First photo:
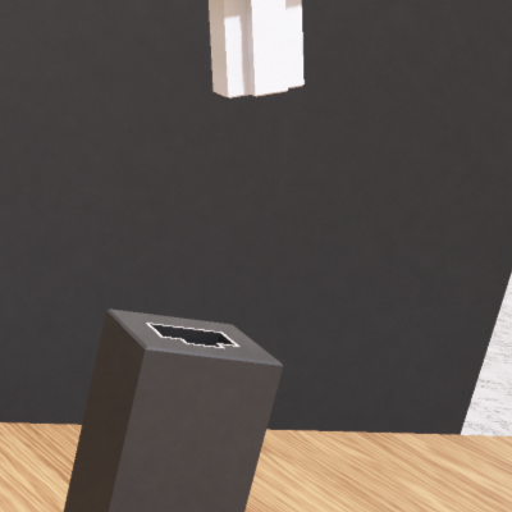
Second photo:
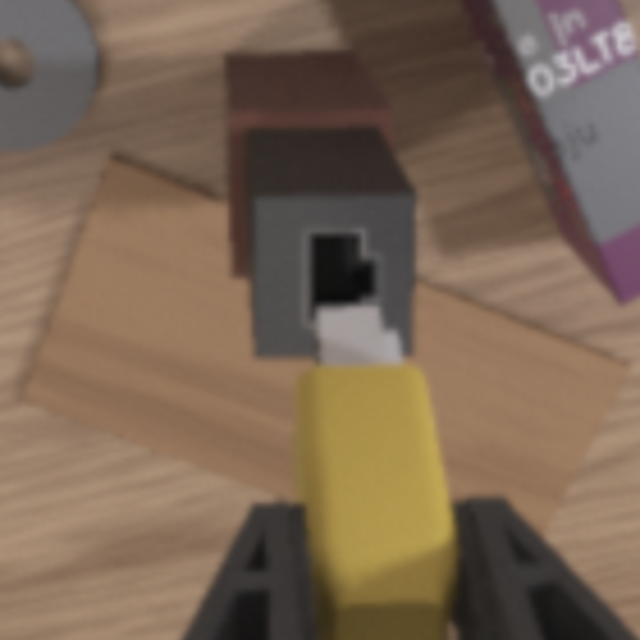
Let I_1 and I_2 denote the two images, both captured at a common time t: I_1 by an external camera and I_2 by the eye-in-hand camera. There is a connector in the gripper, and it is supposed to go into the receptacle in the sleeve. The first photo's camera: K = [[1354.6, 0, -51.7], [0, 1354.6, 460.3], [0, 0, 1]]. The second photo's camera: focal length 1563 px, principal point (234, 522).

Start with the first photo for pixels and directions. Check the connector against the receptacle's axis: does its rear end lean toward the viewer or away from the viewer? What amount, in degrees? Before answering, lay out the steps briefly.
If it were straight, the connector would be seen about 87° from end-on
It's seen about 81° from end-on
Its rear end leans 87 - 81 = 6° toward the viewer, so its leading end points away from the viewer
Answer: toward, 6°

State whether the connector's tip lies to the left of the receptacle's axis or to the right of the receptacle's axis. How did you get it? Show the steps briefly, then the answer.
Leading end at (258, 89), receptacle at (192, 334)
Gap along the axis ≈ 38.1 mm
Pushed straight in, it lands at (199, 333)
Its miss has a component of 6.9 px to the right
Scale that way ≈ 6.39 px/mm
Offset = 6.9 / 6.39 = 1.1 mm
Answer: right

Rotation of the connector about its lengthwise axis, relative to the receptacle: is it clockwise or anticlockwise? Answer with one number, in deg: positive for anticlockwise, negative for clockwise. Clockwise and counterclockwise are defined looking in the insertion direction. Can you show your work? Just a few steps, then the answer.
Across its leading end, its midline runs from (220, 95) to (295, 83)
Matched to the receptacle, that would run from (220, 95) to (295, 83)
So it's rolled about 0°
Answer: 0

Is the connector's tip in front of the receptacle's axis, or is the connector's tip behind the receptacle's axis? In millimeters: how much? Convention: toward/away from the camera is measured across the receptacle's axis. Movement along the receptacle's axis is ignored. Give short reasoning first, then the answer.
The first photo: leading end at (258, 89), receptacle at (192, 334)
The second photo: leading end at (346, 350), receptacle at (334, 278)
Let g be the gap along the axis, d the offset away from the first photo's camera, and s the offset to the right in the first photo
s ≈ 1.1 mm
In the first photo it looks 37.6 mm out along the axis: 0.97 g + 0.22 d = 37.6
In the second photo it looks -0.9 mm across the axis (right is positive): -0.79 d + 0.61 s = -0.9
Solving: g = 38.3 mm, d = 2.0 mm
Answer: behind, 2.0 mm

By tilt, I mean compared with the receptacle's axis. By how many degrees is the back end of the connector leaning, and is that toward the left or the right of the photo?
16°, toward the left.
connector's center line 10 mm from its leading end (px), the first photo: (255, 20)
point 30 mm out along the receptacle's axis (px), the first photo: (237, 143)
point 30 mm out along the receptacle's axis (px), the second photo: (352, 344)
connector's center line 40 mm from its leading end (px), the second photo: (379, 599)
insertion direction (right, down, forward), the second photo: [-0.01, -0.40, 0.92]
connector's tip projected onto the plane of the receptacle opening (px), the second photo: (323, 266)
